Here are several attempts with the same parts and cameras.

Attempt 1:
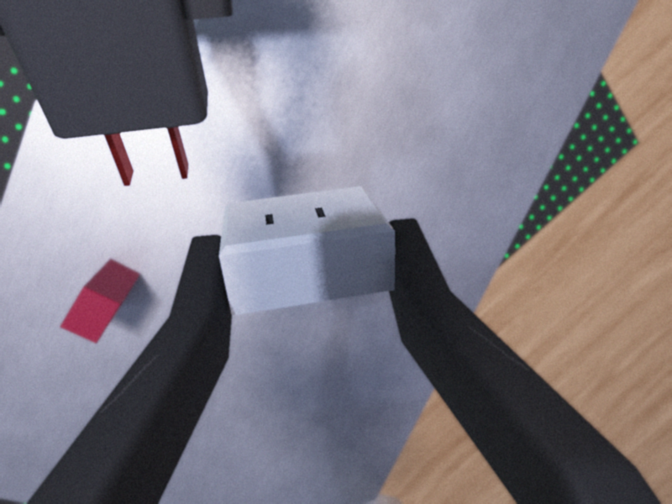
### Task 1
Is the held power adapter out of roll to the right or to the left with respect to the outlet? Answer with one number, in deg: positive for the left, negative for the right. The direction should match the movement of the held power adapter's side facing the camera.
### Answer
0
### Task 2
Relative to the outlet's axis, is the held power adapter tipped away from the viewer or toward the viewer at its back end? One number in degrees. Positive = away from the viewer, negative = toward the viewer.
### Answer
-15
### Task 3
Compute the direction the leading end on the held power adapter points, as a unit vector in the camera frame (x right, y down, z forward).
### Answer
[0.03, 0.73, 0.68]

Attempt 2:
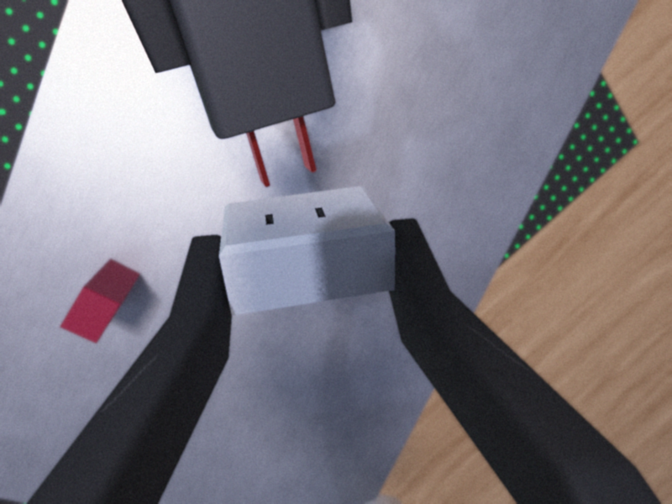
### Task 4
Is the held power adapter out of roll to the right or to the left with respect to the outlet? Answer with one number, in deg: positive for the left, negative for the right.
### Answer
-10
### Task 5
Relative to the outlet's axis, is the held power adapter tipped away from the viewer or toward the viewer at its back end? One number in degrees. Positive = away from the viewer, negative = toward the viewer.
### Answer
0
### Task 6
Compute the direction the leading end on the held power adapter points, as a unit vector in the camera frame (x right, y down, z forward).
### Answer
[0.21, 0.85, 0.47]

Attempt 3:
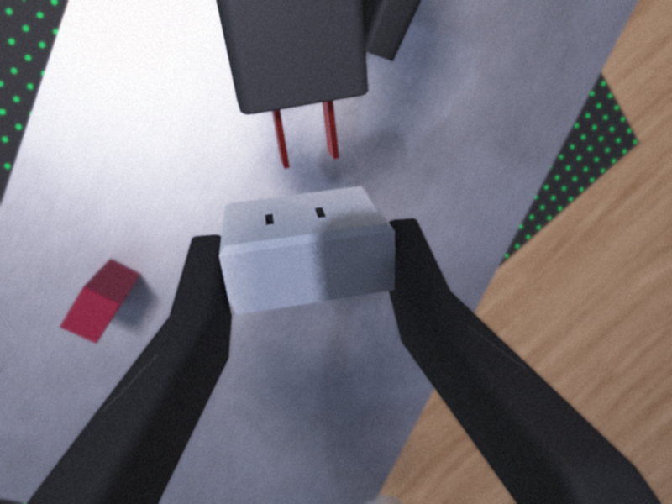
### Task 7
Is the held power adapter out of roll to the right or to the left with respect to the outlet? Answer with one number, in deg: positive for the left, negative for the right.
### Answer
-4
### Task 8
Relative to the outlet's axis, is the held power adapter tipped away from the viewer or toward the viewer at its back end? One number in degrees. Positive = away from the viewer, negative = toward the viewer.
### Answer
-3
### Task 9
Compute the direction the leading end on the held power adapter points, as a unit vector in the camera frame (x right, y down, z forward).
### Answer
[0.11, 0.85, 0.52]

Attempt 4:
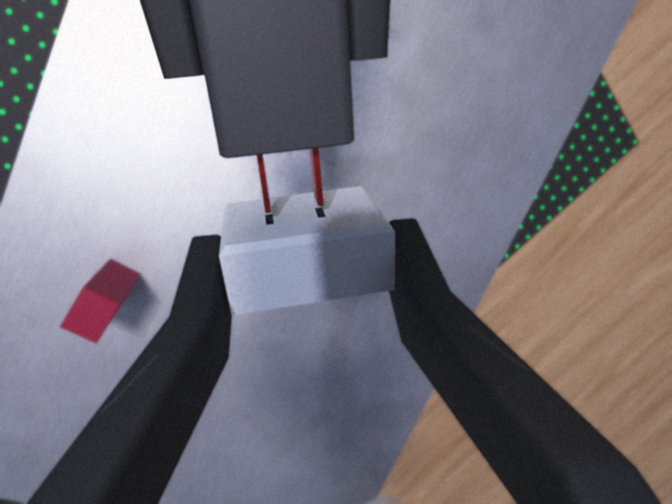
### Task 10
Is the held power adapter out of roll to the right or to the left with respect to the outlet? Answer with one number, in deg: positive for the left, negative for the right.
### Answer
0
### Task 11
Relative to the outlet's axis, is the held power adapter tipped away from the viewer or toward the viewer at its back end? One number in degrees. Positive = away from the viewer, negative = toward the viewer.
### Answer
0
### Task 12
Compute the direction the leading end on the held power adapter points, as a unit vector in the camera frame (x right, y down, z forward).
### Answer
[0.08, 0.88, 0.46]

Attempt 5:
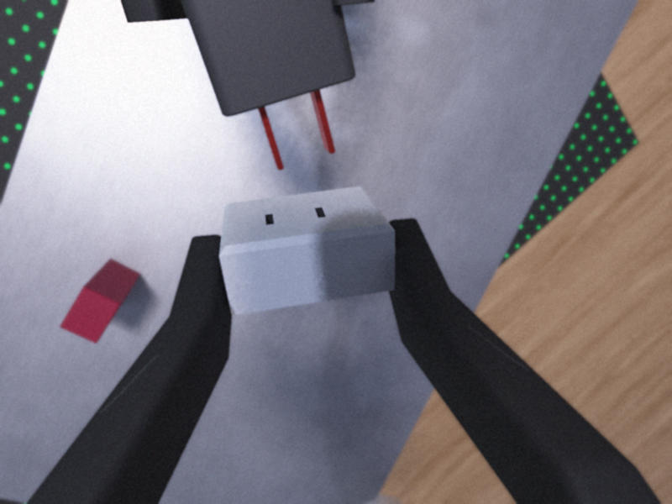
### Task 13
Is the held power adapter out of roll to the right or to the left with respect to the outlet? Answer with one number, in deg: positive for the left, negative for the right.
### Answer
-3
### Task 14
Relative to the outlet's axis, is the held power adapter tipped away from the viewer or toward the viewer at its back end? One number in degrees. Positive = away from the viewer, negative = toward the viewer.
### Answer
-1
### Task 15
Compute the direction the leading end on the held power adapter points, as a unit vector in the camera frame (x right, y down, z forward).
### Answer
[0.24, 0.84, 0.48]

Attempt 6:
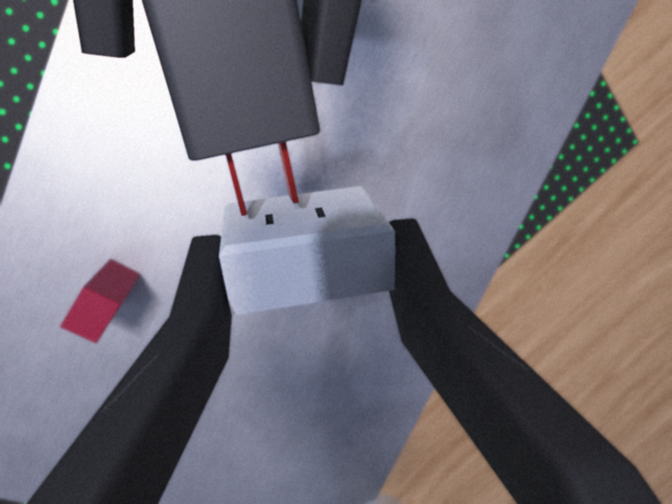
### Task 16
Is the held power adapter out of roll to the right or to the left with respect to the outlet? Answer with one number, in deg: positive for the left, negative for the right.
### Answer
-4
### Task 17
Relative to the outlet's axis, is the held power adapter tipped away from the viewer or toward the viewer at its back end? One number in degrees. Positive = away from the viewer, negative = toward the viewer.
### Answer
5
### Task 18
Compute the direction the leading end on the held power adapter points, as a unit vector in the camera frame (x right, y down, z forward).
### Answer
[0.18, 0.91, 0.39]

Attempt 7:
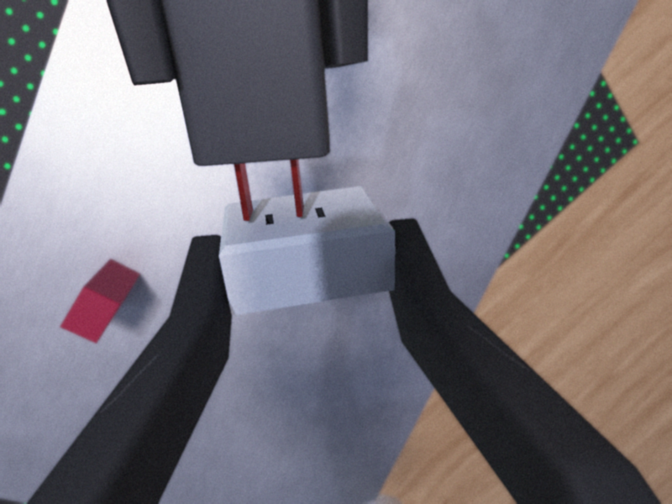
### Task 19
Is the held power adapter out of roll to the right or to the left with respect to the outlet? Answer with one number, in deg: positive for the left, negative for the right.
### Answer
9
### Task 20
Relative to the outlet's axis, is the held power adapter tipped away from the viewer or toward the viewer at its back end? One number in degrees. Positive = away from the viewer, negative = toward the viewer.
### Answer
0
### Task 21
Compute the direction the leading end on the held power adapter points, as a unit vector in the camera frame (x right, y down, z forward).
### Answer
[0.08, 0.88, 0.46]
